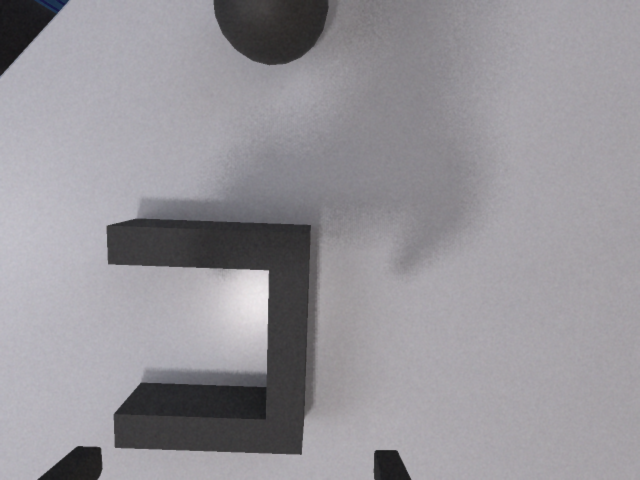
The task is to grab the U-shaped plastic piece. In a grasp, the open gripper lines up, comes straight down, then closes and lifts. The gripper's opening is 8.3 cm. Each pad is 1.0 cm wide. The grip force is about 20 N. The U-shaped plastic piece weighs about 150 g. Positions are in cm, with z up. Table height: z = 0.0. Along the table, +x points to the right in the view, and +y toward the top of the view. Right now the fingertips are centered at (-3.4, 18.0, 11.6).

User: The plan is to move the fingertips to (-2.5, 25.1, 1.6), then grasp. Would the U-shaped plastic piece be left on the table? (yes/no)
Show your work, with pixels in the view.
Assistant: Open fingertips: (207, 203) and (370, 205)
Their height above the table: 1.6 cm
Way in: clear.
Between the pads: nothing. They close 0.6 cm to the side of it.
Answer: yes

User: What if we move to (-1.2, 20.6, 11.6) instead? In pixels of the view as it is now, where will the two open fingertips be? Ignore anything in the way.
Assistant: (169, 376) and (450, 379)
